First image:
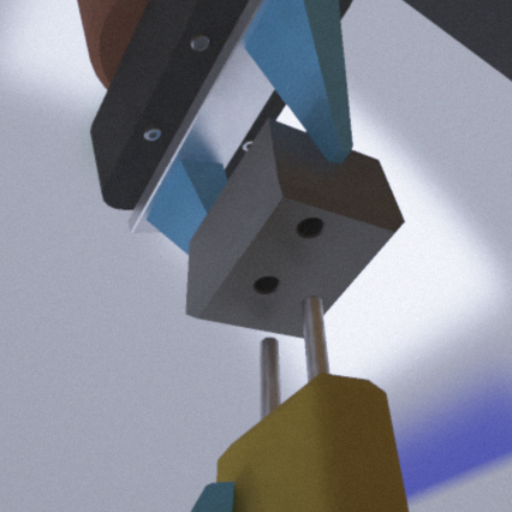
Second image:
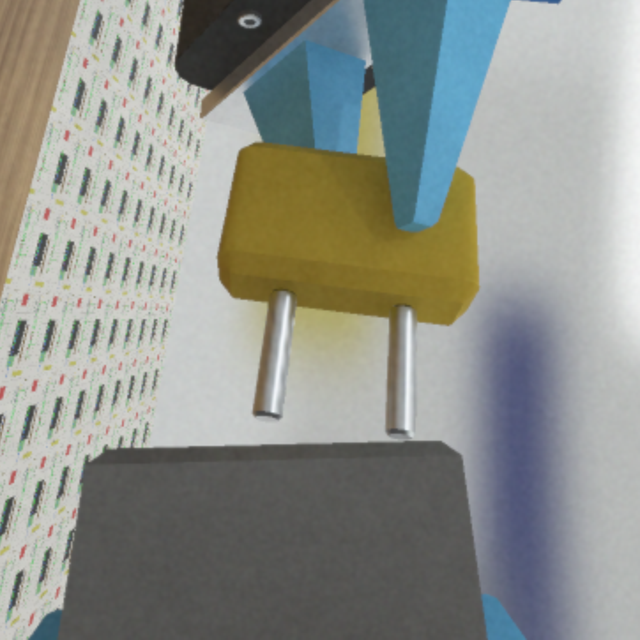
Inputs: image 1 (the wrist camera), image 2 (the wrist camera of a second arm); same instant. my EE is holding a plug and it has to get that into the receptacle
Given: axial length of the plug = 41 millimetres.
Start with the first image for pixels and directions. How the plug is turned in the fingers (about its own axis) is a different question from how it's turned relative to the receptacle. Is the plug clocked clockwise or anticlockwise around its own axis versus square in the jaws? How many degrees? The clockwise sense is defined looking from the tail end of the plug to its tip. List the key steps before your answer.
Across its tip, its midline runs from [280, 319] to [297, 322]
Square in the fingers, that would run from [279, 321] to [298, 320]
So it's rolled about 29° clockwise
So: Clockwise, 29°

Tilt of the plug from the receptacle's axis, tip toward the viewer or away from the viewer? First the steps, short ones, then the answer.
If it were straight, the plug would be seen about 58° from end-on
It's seen about 64° from end-on
Its tail end leans 64 - 58 = 6° away from the viewer, so its tip points toward the viewer
So: Toward

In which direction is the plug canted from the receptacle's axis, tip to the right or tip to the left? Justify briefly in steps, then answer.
Tip at [289, 321]
30 mm back along its center line: [299, 494]
If it were straight, that would be at [311, 485]
The difference has a component of 13.3 px to the left
At about 5.95 px/mm, that's 13.3 / 5.95 = 2.2 mm
Its tail end leans asin(2.2 / 30) = 4° that way, so its tip points to the right
So: Right

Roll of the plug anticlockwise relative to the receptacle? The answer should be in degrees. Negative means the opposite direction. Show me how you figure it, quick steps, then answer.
Across its tip, its midline runs from [280, 319] to [297, 322]
Matched to the receptacle, that would run from [281, 319] to [297, 322]
So it's rolled about 1° anticlockwise
So: 1

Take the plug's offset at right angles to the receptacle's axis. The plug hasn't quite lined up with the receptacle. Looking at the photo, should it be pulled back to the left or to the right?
It should be pulled back to the right.

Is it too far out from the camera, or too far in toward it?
Too far out from the camera, 14.5 mm.

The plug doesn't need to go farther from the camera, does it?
No, it doesn't.
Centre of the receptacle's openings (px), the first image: [288, 257]
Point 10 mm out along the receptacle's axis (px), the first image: [294, 299]
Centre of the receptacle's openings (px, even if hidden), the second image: [238, 461]
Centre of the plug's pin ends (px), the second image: [333, 428]
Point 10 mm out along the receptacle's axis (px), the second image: [241, 377]
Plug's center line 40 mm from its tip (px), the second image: [353, 176]
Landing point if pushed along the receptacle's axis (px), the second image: [334, 469]
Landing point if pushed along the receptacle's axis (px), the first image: [286, 300]

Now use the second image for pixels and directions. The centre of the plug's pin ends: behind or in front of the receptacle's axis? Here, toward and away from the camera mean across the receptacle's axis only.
Behind
